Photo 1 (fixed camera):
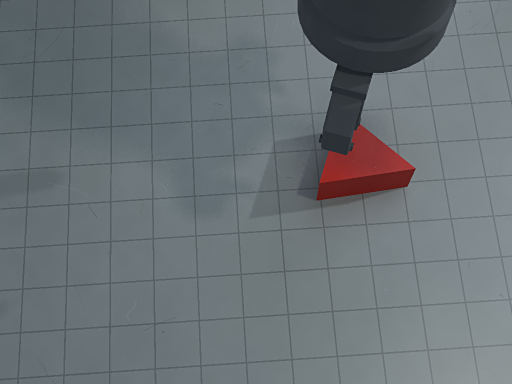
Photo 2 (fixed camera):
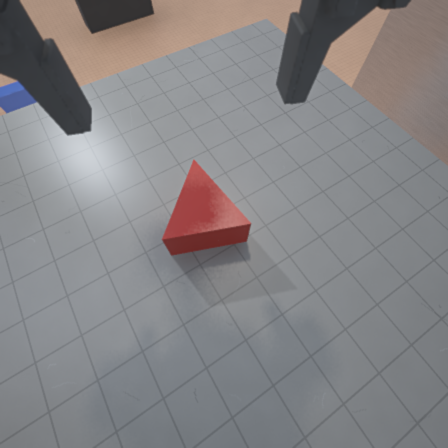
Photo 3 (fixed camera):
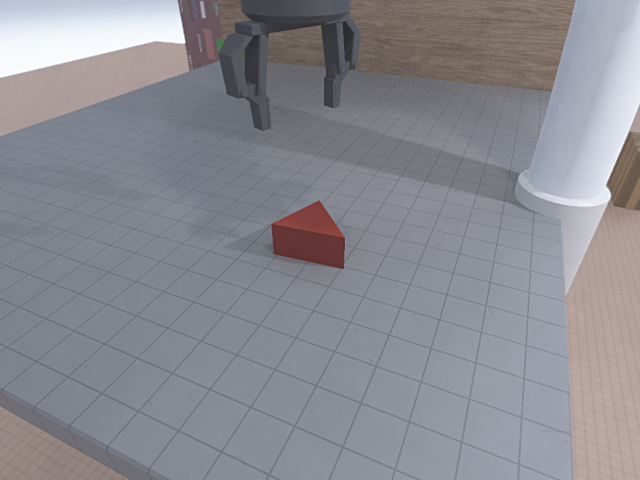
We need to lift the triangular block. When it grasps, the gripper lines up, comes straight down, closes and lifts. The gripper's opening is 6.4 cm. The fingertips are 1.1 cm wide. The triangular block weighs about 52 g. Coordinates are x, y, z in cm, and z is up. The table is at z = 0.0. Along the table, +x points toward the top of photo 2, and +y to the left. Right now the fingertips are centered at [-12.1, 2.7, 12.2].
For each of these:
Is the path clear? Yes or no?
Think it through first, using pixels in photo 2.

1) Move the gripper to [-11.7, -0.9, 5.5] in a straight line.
Path of the gripper's tip: [189, 107] to [264, 198]
Height above the table: 12.2 cm to 5.5 cm
Nothing is in the way.
Answer: Yes
